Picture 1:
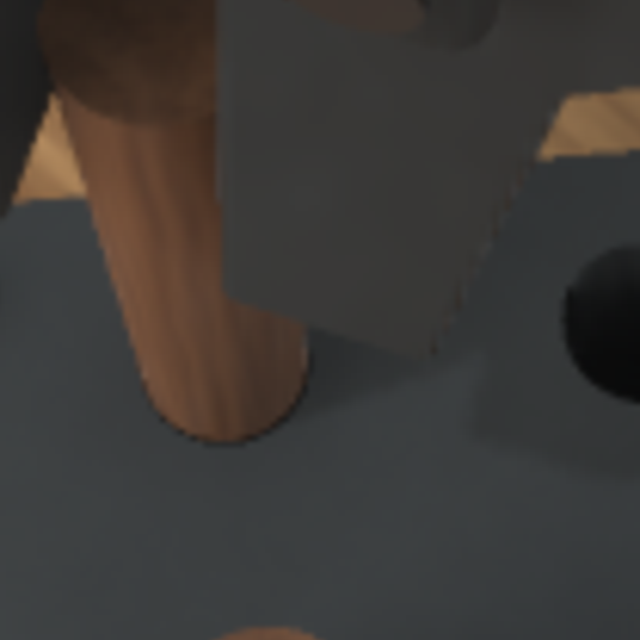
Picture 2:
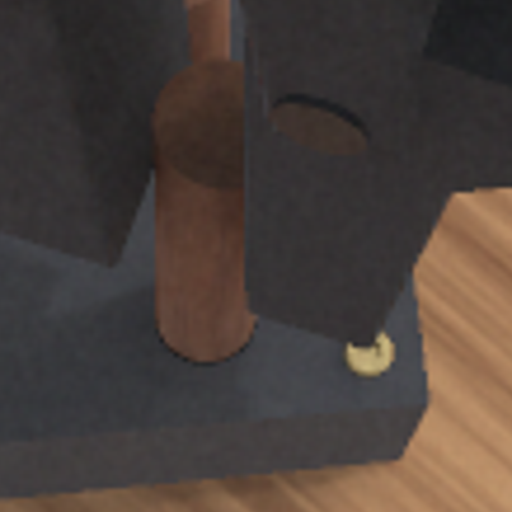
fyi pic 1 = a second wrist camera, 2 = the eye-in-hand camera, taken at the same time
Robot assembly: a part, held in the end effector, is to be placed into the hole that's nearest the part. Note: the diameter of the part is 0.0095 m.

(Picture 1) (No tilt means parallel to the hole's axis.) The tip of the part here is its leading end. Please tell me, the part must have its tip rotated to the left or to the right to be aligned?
To the left.
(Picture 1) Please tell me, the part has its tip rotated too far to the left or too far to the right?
Too far to the right.
